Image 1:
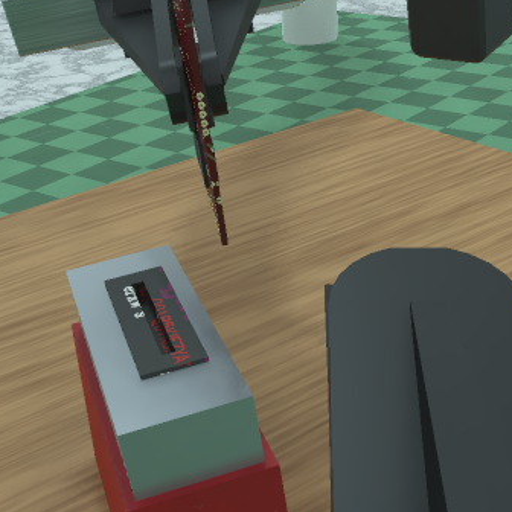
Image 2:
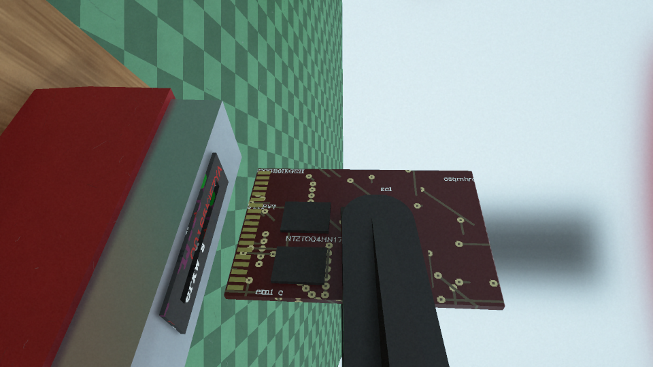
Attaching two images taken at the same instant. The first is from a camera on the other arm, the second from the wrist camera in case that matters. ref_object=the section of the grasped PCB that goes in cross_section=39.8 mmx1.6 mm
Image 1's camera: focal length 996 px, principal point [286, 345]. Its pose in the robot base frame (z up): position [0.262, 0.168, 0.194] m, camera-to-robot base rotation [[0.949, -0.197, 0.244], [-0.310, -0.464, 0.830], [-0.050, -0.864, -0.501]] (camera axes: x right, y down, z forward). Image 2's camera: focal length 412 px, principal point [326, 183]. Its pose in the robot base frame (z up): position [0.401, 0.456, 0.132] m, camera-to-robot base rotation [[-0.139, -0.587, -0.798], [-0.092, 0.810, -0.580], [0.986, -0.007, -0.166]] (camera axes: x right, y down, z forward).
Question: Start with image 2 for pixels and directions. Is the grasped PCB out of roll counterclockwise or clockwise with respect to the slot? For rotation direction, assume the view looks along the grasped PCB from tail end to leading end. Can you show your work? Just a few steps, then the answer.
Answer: Across its leading end, its midline runs from [224, 296] to [258, 170]
Matched to the slot, that would run from [227, 302] to [256, 164]
So it's rolled about 8° clockwise
So: Clockwise
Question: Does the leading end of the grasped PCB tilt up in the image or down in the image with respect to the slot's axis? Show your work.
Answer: Leading end at [243, 225]
50 mm back along its center line: [446, 230]
If it were straight, that would be at [446, 236]
The difference has a component of 6.1 px up in the image
At about 4.18 px/mm, that's 6.1 / 4.18 = 1.5 mm
Its tail end leans asin(1.5 / 50) = 2° that way, so its leading end points down in the image
So: Down
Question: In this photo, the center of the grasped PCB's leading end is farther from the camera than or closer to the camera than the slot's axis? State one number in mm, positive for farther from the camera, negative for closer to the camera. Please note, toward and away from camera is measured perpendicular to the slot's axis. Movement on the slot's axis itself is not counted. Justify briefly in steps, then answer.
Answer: Image 2: leading end at [243, 225], slot at [201, 236]
Image 1: leading end at [215, 212], slot at [151, 315]
Let g be the gap along the axis, d the offset away from image 2's camera, and s the offset downward in image 2
s ≈ -3.8 mm
In image 2 it looks 9.7 mm out along the axis: 0.93 g + 0.37 d + 0.01 s = 9.7
In image 1 it looks 22.3 mm across the axis (right is positive): -0.84 d - 0.55 s = 22.3
Solving: g = 20.0 mm, d = -24.1 mm
So: -24.1
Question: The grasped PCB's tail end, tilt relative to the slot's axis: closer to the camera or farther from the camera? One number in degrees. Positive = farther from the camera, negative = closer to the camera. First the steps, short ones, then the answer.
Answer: If it were straight, the grasped PCB would be seen about 73° from end-on
It's seen about 74° from end-on
Its tail end leans 74 - 73 = 1° farther from the camera, so its leading end points closer to the camera
So: 1
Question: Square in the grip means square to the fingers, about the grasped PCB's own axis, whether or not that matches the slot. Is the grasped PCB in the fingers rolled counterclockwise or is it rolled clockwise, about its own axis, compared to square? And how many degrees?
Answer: Counterclockwise, 3°
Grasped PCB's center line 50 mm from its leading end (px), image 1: [183, 19]
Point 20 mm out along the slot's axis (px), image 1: [135, 247]
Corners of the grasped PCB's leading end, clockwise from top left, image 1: [204, 184], [210, 183], [228, 244], [222, 246]
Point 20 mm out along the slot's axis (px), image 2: [264, 240]
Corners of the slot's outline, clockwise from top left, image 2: [216, 180], [219, 186], [184, 304], [180, 299]
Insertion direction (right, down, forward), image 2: [-0.99, -0.04, 0.10]
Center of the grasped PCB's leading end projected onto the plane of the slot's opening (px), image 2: [166, 221]
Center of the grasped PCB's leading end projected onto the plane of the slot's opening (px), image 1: [228, 280]
